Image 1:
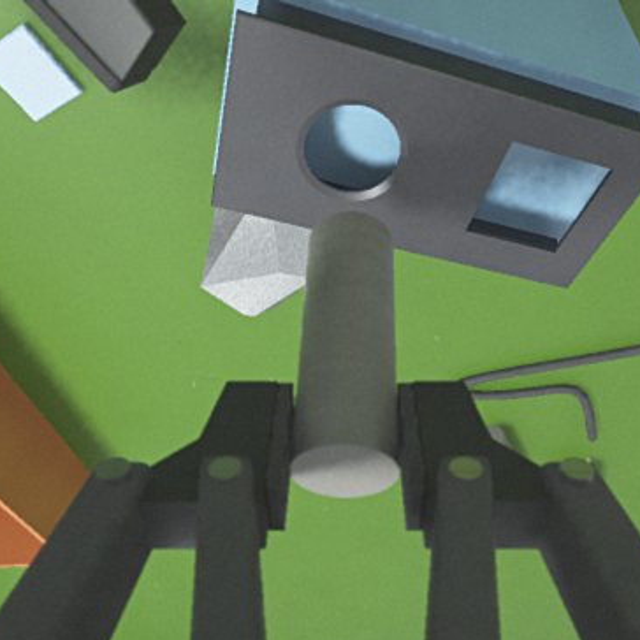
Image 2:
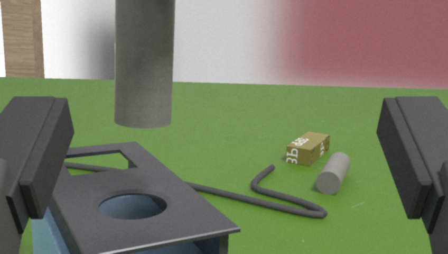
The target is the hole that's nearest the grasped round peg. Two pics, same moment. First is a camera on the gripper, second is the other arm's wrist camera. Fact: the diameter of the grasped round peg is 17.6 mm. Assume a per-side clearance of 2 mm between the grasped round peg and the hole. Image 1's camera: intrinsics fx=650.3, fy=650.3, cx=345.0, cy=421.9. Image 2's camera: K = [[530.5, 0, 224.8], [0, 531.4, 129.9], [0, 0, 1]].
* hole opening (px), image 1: [351, 153]
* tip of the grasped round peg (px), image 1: [350, 246]
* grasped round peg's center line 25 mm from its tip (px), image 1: [348, 338]
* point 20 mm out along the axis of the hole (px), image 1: [351, 210]
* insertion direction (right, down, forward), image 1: [0.01, -0.83, 0.56]
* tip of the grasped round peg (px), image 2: [142, 121]
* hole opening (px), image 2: [133, 203]
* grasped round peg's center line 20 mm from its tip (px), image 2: [144, 57]
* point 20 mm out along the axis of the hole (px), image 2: [132, 143]
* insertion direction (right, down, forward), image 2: [-0.04, 0.97, 0.25]
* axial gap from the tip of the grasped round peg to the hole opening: 26.4 mm
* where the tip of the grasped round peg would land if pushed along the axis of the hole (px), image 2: [143, 200]
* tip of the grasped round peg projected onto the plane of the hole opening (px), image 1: [351, 168]

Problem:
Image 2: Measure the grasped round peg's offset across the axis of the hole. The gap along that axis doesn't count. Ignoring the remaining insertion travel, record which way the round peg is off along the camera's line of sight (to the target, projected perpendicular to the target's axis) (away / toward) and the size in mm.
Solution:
Away, 2.1 mm

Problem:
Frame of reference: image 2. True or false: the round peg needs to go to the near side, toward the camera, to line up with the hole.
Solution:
True

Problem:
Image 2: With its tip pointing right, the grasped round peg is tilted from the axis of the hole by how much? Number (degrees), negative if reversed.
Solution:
-1

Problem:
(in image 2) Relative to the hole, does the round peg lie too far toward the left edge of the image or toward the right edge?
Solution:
It lies too far toward the right edge.

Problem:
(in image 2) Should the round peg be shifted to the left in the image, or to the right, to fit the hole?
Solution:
It should be shifted to the left.
